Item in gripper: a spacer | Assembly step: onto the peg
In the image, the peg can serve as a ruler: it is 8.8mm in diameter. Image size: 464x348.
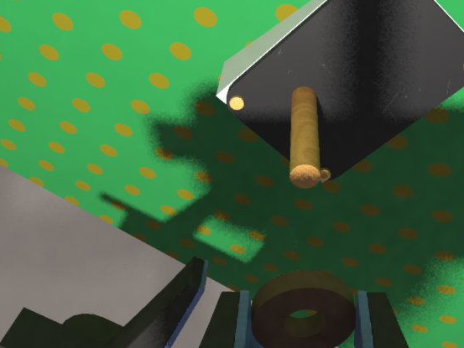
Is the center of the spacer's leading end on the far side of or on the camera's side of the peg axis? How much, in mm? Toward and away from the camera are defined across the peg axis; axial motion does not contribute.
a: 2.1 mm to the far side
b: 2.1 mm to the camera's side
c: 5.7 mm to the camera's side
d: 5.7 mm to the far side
d

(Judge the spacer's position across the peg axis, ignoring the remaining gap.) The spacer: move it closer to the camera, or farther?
Closer

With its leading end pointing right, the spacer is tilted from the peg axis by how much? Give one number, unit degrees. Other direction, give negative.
-5.1

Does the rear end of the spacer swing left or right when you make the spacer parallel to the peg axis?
left

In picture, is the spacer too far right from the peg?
No

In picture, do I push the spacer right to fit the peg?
Yes

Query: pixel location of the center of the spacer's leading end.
(302, 304)

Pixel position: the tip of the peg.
(305, 176)

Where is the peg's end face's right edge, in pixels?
(320, 176)

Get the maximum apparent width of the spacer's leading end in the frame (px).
102

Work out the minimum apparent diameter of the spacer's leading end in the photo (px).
67

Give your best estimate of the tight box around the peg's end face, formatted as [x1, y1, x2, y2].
[289, 164, 320, 188]

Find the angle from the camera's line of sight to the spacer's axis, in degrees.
54.4

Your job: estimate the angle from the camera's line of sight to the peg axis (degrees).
41.8

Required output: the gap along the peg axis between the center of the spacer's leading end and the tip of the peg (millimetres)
35.6

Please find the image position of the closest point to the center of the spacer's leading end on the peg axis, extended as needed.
(306, 287)

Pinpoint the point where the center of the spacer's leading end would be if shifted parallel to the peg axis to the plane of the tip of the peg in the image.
(301, 192)

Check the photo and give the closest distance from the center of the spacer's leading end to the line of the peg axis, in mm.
5.8
